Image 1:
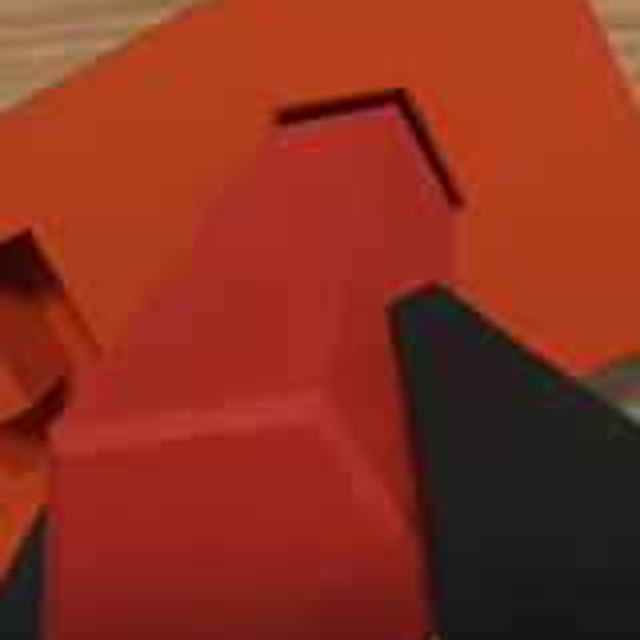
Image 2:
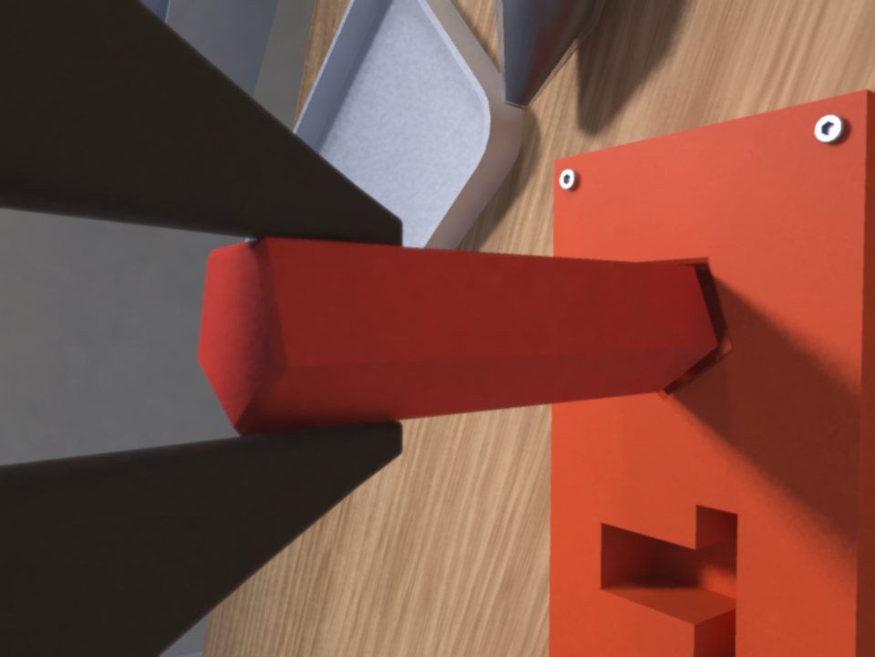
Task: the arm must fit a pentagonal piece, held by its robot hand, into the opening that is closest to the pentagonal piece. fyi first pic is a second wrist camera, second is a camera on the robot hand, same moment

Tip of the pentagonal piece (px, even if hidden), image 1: (353, 194)
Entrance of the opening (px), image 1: (354, 190)
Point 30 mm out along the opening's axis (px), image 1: (331, 248)
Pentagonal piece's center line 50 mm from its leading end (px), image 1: (310, 326)
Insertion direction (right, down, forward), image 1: [0.11, -0.29, 0.95]
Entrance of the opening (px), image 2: (666, 323)
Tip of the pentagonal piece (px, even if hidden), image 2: (661, 324)
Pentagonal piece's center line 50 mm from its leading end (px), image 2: (478, 326)
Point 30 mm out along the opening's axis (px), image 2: (564, 323)
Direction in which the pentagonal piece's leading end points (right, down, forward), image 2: [0.79, -0.02, 0.62]
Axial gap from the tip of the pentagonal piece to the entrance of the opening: 1.7 mm
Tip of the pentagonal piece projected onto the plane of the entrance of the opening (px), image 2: (666, 324)
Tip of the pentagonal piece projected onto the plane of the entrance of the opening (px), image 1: (354, 191)

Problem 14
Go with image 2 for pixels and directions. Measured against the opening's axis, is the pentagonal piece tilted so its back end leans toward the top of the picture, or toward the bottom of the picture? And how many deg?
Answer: Down, 0.6 degrees

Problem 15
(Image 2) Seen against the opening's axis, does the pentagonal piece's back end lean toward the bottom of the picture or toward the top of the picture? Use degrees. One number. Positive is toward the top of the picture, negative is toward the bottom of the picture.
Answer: -0.6

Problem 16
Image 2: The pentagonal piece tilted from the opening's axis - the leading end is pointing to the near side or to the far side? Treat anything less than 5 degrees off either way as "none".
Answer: none

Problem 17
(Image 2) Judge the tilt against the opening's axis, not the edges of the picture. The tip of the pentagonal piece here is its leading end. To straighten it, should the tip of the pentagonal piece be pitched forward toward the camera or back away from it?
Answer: The tip should be pitched forward toward the camera.
